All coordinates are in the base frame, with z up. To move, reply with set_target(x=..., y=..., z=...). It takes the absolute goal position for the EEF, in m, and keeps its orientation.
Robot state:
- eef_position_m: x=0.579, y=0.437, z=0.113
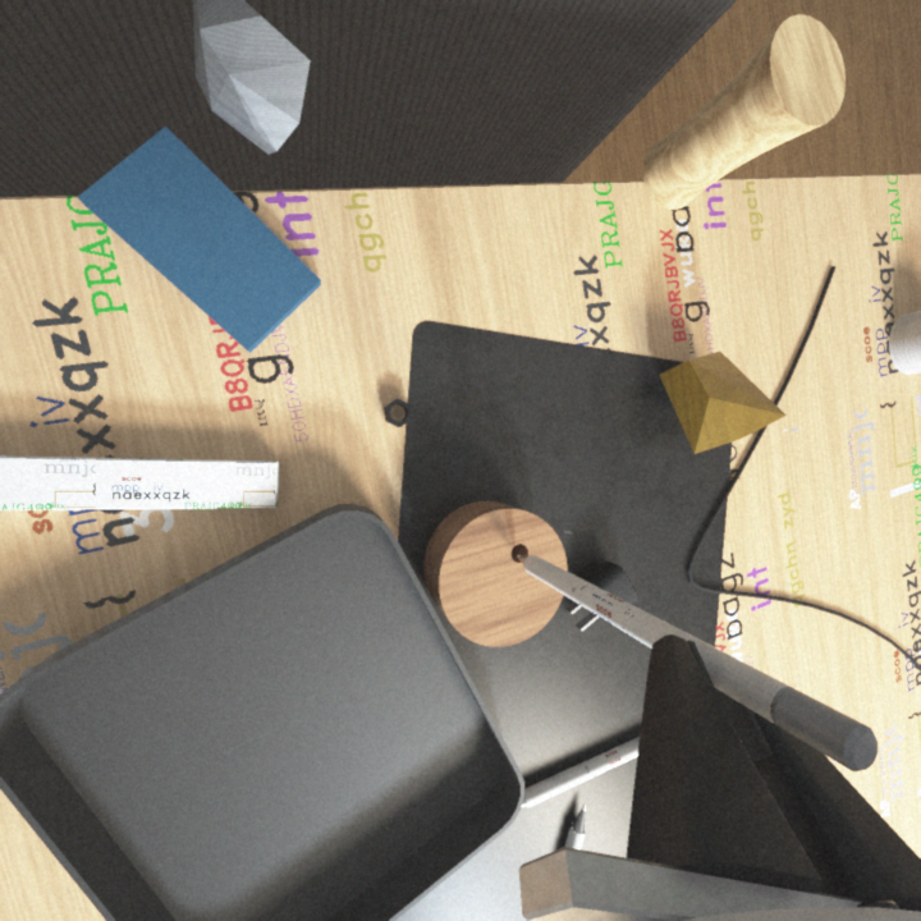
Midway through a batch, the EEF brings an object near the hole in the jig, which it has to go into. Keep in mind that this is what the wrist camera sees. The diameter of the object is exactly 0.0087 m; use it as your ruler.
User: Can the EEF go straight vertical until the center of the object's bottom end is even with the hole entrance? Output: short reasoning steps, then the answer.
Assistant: Now at x=0.579, y=0.437, z=0.113
Move by x=0.000, y=0.000, z=-0.002
x: 0.579 + 0.000 = 0.579
y: 0.437 + 0.000 = 0.437
z: 0.113 - 0.002 = 0.111
Final answer: set_target(x=0.579, y=0.437, z=0.111)
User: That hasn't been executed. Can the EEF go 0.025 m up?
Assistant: set_target(x=0.579, y=0.437, z=0.138)
